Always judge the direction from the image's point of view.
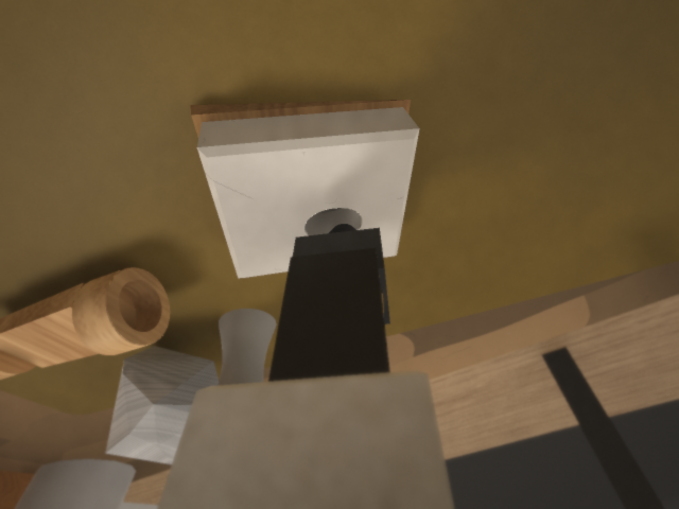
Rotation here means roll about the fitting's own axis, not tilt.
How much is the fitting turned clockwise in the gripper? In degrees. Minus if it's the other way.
0.0
